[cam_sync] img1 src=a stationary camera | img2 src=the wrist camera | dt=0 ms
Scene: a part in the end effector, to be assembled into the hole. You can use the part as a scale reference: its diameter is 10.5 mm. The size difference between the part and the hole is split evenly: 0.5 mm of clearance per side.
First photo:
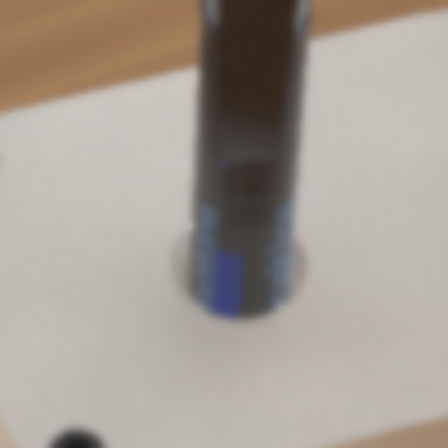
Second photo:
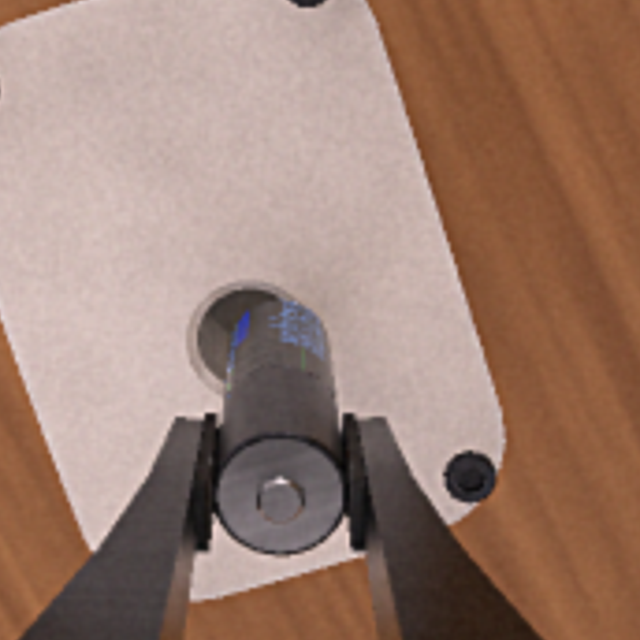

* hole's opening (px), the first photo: (238, 263)
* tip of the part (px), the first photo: (239, 280)
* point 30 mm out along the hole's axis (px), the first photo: (249, 80)
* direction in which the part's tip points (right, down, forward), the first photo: [-0.03, 0.61, 0.79]
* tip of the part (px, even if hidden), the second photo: (280, 346)
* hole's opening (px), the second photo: (250, 342)
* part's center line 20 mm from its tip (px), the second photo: (280, 402)
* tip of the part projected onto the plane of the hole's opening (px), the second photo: (280, 342)
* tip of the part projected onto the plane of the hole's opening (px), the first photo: (238, 290)

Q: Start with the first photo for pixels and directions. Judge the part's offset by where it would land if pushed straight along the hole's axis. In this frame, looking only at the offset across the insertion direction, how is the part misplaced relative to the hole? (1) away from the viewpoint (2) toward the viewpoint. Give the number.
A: 2

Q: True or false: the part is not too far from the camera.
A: True
